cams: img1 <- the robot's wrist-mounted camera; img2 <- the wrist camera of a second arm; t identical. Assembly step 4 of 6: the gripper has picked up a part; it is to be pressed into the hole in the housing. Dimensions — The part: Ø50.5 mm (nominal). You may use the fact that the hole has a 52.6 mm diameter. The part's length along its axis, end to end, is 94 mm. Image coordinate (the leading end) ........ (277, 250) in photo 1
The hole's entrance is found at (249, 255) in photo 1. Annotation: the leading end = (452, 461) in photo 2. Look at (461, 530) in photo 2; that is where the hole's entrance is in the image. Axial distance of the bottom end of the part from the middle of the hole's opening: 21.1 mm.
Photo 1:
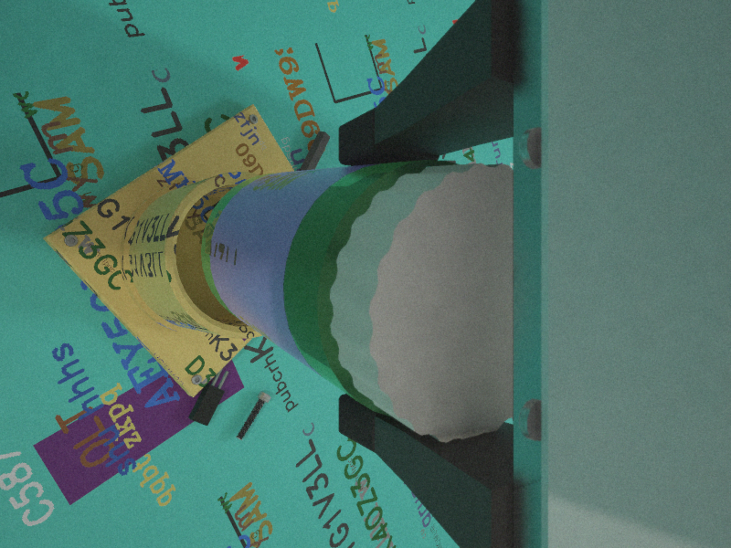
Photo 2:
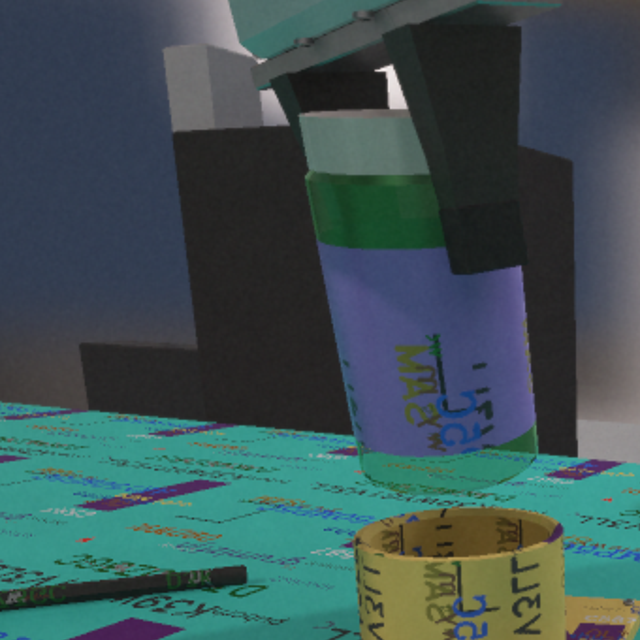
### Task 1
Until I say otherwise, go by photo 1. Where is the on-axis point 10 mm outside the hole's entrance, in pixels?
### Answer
(263, 254)
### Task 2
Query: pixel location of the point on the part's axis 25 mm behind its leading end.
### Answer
(310, 259)
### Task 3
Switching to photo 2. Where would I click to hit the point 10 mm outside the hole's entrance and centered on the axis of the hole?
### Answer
(459, 498)
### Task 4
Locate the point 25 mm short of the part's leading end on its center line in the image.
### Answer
(440, 380)
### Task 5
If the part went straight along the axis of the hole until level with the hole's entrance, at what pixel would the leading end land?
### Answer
(455, 530)
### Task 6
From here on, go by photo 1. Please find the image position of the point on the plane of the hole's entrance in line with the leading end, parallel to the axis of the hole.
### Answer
(246, 252)
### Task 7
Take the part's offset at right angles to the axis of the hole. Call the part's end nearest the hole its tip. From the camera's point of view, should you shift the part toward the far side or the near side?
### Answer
The far side
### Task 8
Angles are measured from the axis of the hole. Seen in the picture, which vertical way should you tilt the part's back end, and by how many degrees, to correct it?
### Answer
Up, 7°
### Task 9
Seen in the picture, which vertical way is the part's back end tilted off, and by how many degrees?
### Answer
Down, 7°
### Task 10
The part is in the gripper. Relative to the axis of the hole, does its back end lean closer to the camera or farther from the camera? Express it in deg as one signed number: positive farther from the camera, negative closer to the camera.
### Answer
-10
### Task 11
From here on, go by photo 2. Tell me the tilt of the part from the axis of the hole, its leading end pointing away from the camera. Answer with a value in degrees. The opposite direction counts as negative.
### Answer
+12
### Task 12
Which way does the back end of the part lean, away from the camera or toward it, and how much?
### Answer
Toward the camera, 12 degrees.
